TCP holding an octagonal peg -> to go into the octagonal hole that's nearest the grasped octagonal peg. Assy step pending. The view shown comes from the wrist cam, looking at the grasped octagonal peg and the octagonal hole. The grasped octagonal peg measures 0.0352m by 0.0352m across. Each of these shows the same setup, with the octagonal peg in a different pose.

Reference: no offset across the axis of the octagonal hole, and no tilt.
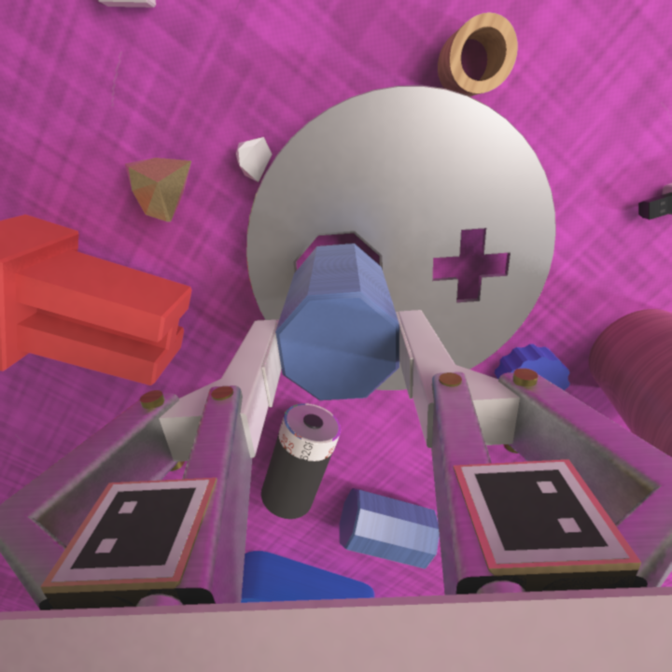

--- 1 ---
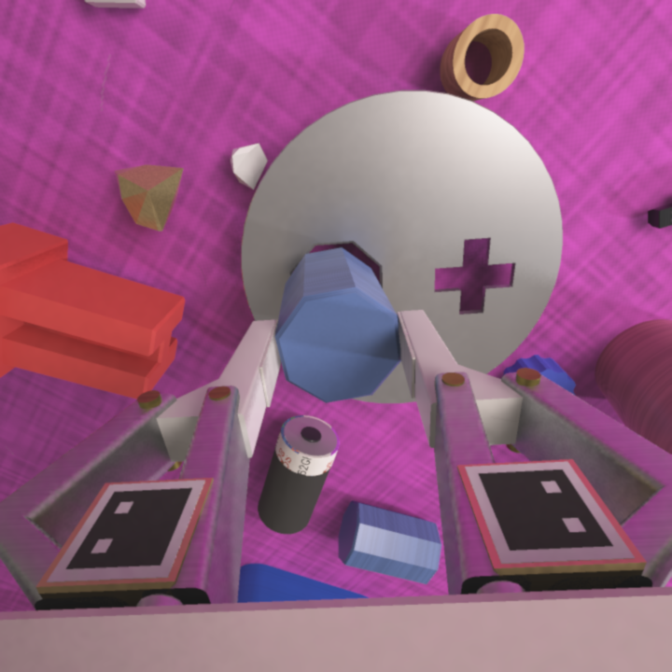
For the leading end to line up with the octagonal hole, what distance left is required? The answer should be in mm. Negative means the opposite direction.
-3

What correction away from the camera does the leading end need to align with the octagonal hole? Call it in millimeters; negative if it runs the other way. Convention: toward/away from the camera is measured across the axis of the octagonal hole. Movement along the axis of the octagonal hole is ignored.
0
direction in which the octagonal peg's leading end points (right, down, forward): [-0.06, -0.40, 0.91]

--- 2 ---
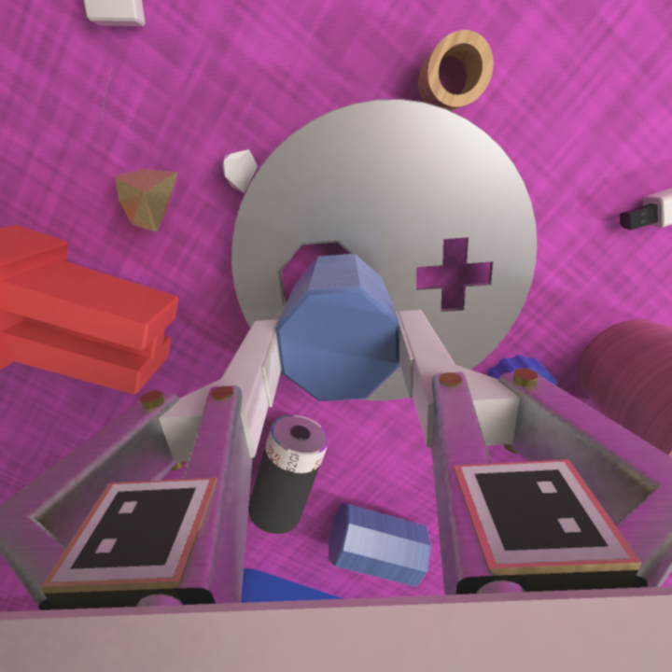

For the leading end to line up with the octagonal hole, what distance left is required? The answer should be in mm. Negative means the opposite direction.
7

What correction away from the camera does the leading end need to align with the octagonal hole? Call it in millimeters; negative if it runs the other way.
-1
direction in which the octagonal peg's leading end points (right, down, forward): [0.01, -0.36, 0.93]

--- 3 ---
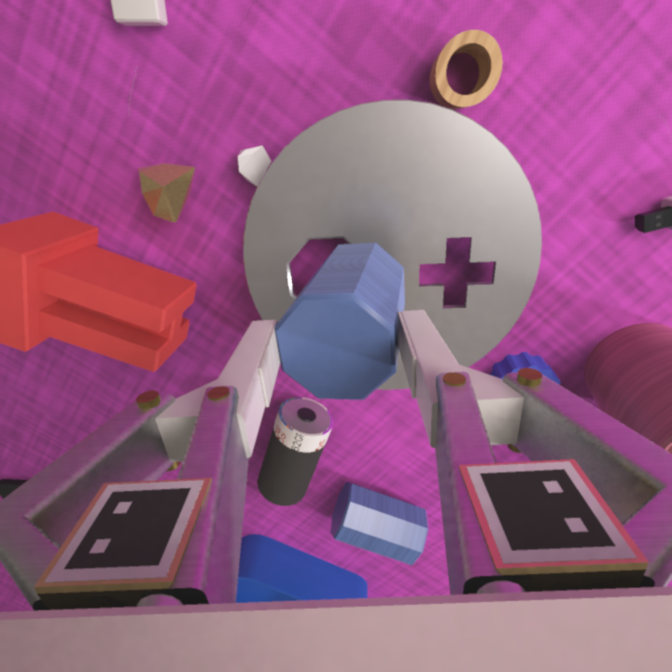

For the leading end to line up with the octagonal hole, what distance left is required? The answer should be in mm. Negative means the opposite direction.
14

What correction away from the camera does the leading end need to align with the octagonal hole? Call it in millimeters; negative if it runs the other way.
8
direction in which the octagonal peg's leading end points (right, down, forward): [0.20, -0.46, 0.87]

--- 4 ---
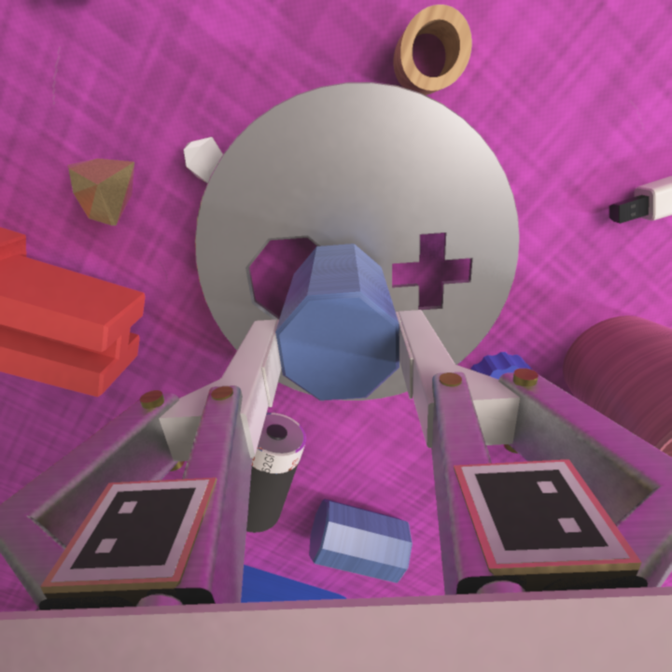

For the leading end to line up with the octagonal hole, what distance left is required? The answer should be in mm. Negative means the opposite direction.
19
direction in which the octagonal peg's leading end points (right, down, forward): [0.01, -0.45, 0.89]

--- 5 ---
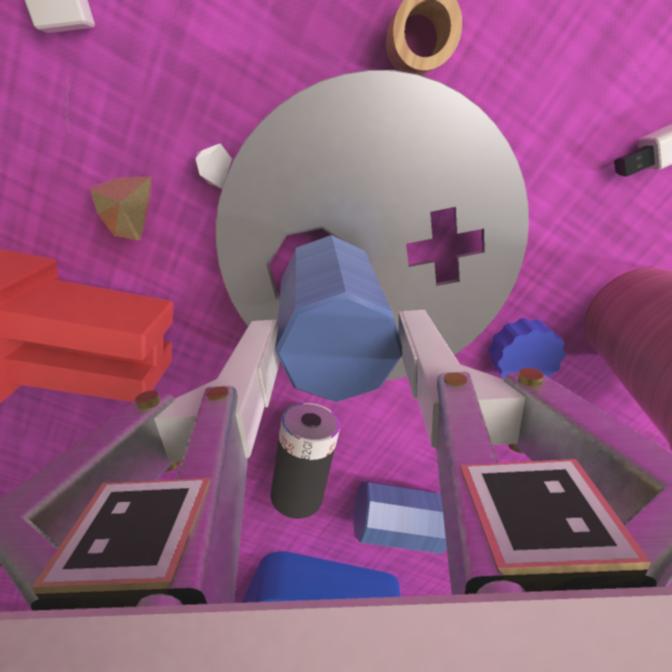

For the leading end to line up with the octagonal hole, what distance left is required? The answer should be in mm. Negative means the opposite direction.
6

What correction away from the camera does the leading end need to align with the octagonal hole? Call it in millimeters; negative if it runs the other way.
2
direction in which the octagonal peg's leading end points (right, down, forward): [-0.08, -0.50, 0.86]
